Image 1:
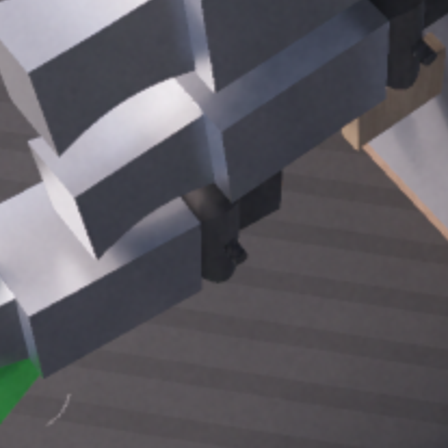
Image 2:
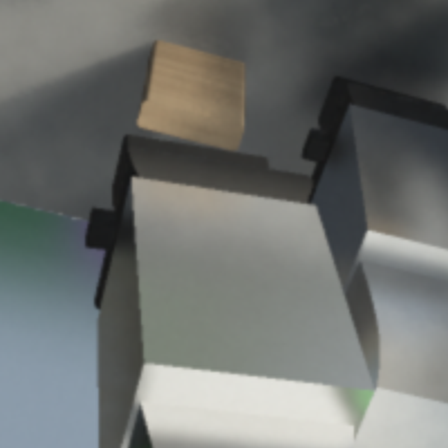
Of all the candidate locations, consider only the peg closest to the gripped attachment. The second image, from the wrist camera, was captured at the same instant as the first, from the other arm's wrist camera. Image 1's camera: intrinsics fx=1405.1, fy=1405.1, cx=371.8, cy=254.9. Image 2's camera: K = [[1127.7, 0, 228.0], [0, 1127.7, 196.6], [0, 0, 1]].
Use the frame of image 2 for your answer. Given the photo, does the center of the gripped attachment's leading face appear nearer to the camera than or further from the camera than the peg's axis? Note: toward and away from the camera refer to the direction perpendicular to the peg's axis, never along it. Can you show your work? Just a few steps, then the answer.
Image 2: leading end at (190, 173), peg at (191, 126)
Image 1: leading end at (269, 161), peg at (350, 121)
Let g be the gap along the axis, d the offset away from image 2's camera, and s the offset to the right in image 2
s ≈ 0.5 mm
In image 2 it looks 6.5 mm out along the axis: 0.5 g + 0.87 d = 6.5
In image 1 it looks 16.7 mm out along the axis: 0.94 g - 0.19 d - 0.27 s = 16.7
Solving: g = 17.4 mm, d = -2.5 mm
=> nearer
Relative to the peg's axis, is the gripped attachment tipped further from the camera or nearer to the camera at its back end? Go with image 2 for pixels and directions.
nearer
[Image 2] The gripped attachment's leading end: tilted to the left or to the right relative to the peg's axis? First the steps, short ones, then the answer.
Leading end at (190, 173)
50 mm back along its center line: (228, 426)
If it were straight, that would be at (166, 433)
The difference has a component of 60.8 px to the right
At about 9.77 px/mm, that's 60.8 / 9.77 = 6.2 mm
Its back end leans asin(6.2 / 50) = 7° that way, so its leading end points to the left
=> left
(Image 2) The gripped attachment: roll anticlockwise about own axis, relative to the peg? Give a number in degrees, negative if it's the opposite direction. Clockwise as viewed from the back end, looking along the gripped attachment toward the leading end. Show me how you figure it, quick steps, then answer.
Across its leading end, its midline runs from (117, 161) to (260, 184)
Matched to the peg, that would run from (117, 159) to (259, 186)
So it's rolled about 2° anticlockwise
=> 2
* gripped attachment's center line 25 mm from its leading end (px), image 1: (153, 222)
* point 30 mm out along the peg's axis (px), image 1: (222, 208)
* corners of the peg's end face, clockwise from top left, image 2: (143, 99), (245, 125), (237, 152), (136, 126)
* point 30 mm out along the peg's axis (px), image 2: (180, 240)
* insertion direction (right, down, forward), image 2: [0.02, -0.55, 0.83]
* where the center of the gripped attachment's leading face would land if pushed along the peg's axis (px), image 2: (195, 112)
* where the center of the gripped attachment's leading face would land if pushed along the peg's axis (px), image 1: (342, 112)
